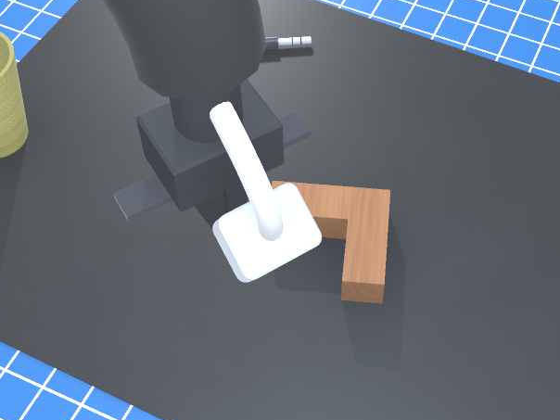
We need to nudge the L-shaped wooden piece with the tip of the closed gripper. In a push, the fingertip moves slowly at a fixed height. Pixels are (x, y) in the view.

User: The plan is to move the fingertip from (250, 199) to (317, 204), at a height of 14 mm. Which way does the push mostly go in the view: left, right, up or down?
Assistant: right

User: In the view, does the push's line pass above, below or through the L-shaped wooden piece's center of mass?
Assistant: Above it

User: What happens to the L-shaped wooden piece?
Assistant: It slides, and turns clockwise by about 15° (seen from above).
